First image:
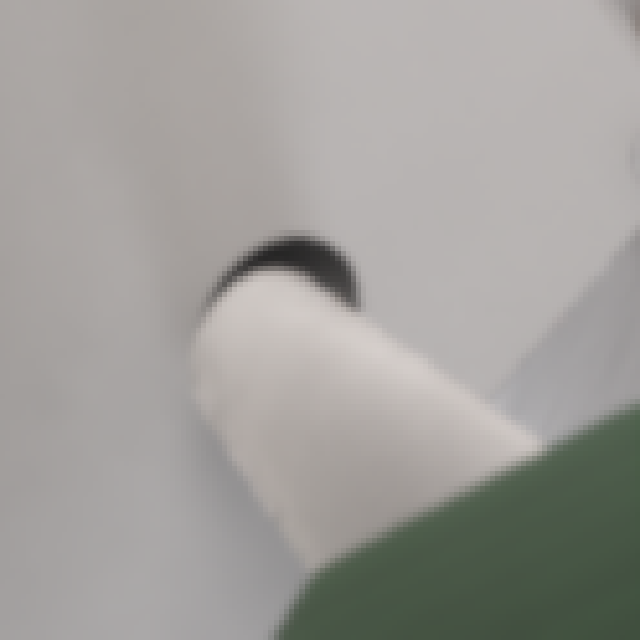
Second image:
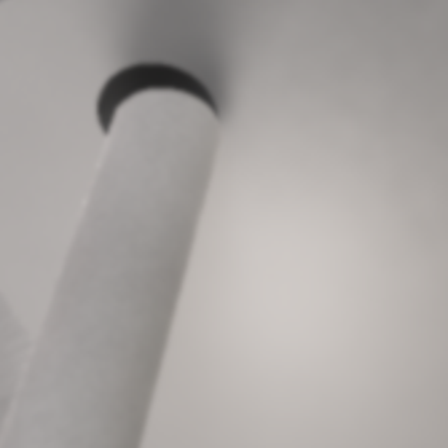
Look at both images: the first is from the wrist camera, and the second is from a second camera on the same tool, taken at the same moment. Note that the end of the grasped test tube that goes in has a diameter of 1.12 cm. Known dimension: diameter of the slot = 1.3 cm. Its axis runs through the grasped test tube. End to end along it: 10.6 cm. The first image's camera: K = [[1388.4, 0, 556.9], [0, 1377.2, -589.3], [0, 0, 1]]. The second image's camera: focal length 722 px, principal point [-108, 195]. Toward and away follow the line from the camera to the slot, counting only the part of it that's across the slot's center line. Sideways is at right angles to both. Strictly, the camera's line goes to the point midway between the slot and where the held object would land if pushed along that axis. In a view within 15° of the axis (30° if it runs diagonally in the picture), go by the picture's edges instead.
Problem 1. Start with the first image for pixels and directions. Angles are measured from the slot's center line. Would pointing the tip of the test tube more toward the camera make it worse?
No
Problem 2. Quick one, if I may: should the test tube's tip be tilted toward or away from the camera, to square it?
Toward
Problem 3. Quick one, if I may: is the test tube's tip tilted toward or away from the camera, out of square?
Away
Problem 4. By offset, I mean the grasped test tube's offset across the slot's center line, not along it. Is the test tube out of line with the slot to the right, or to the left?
left
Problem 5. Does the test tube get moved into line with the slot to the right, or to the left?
right
